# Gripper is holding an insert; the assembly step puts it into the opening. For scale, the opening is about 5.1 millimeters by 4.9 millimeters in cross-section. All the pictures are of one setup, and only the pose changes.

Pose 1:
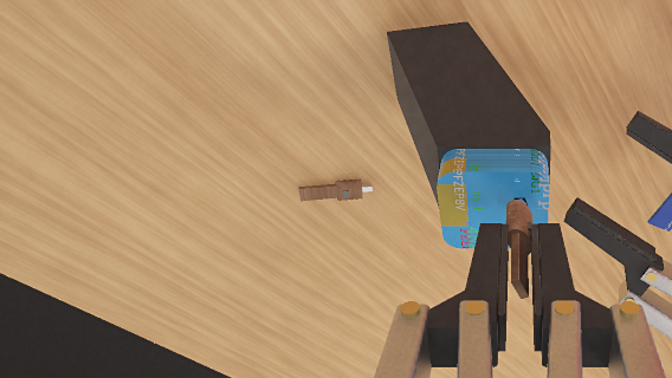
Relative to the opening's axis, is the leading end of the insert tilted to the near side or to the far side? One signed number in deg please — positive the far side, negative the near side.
-2
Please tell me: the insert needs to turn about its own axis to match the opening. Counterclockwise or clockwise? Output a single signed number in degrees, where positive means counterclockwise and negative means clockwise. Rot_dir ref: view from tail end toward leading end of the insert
-21
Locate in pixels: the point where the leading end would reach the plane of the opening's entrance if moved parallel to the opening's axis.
(519, 200)

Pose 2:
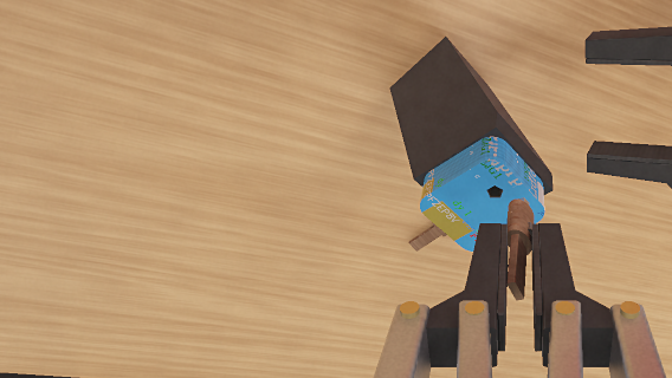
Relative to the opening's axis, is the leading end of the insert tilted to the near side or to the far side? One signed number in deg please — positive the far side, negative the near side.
0
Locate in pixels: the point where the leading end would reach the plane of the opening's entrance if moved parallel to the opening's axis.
(521, 184)

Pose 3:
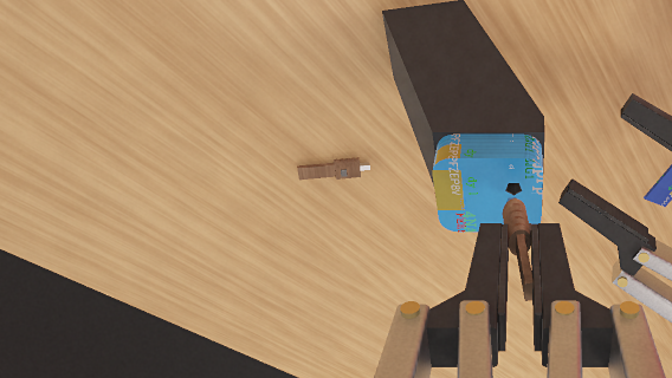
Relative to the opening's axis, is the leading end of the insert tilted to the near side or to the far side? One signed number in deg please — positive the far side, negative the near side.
-2
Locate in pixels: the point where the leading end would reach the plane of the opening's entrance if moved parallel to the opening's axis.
(512, 185)

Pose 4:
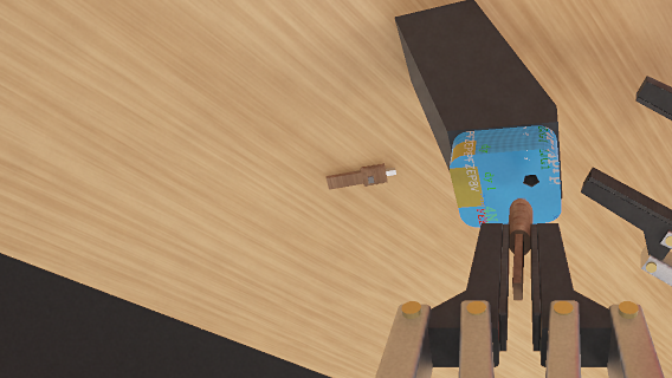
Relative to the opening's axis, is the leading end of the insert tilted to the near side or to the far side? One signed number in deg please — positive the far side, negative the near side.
-1
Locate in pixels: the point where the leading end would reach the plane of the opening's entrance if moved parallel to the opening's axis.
(521, 181)

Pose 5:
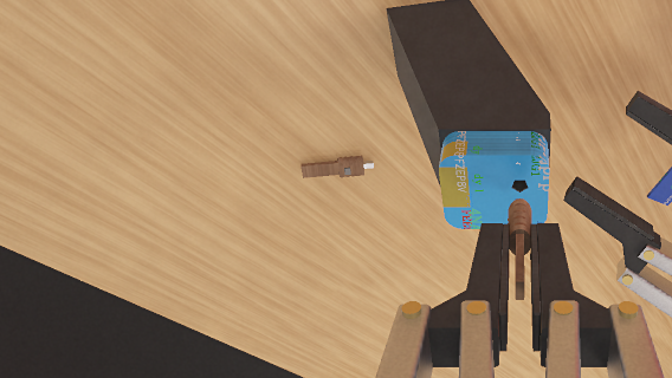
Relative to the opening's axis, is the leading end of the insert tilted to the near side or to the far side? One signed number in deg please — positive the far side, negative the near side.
0
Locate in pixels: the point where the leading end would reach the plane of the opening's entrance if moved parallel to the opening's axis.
(519, 185)

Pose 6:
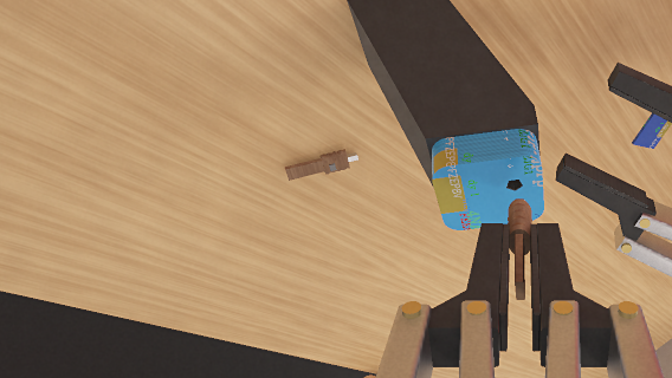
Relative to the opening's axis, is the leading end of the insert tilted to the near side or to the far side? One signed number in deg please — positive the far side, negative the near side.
7
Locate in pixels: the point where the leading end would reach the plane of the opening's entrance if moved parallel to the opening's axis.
(516, 181)

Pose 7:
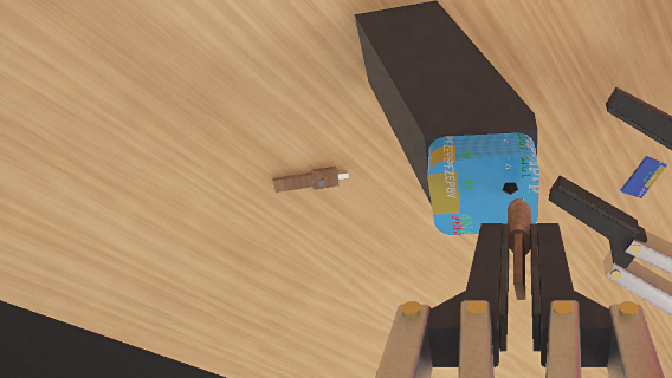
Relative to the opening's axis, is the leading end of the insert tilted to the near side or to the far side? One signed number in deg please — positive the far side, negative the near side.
1
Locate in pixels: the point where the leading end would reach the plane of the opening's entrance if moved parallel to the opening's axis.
(517, 188)

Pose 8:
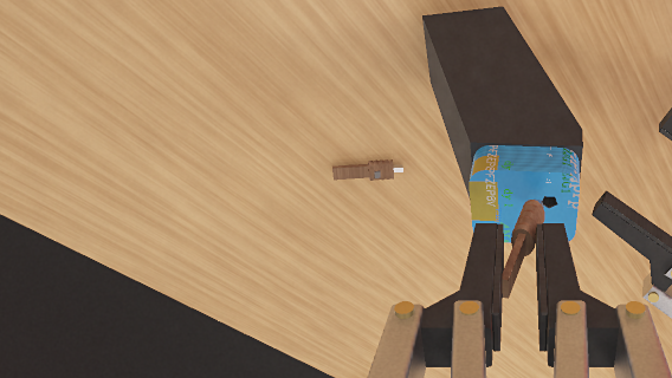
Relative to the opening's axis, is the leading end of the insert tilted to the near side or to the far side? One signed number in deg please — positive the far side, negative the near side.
0
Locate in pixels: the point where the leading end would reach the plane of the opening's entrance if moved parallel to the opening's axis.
(538, 193)
